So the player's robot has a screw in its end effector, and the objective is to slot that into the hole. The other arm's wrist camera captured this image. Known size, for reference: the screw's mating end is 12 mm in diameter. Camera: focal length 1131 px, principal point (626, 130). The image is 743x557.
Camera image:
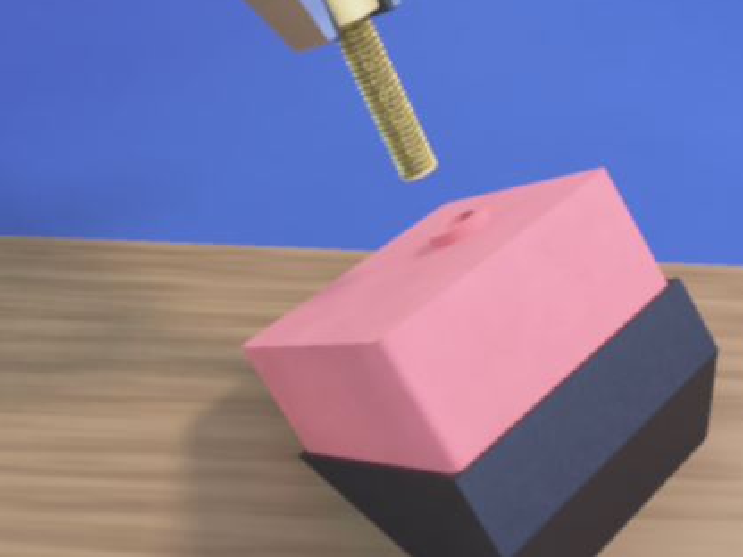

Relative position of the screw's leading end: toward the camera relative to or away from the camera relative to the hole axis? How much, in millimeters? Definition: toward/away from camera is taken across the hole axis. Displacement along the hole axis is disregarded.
Can't tell exactly from this view: somewhere between 0.0 mm and 13.0 mm away. I'd look again from closer, or from another side.

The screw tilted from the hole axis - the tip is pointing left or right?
left

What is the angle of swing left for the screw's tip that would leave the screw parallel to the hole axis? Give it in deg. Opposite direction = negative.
-5

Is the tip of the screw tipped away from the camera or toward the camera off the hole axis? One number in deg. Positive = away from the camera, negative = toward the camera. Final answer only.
11

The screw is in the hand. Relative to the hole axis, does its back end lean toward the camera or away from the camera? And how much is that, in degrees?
toward, 11°

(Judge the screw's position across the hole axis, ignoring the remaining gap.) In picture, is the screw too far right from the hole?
No

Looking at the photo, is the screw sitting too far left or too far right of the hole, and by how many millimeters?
Too far left, 2.0 mm
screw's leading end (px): (419, 171)
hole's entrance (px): (456, 220)
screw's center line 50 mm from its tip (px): (348, 19)
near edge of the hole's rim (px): (458, 224)
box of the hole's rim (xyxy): [438, 210, 474, 231]
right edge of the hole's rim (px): (474, 210)
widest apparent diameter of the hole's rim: 41 px
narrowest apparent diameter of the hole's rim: 7 px
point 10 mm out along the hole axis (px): (439, 192)
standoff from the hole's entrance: 18.1 mm
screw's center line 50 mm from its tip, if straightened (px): (333, 23)
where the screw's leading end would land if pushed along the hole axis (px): (449, 223)
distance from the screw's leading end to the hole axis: 3.1 mm
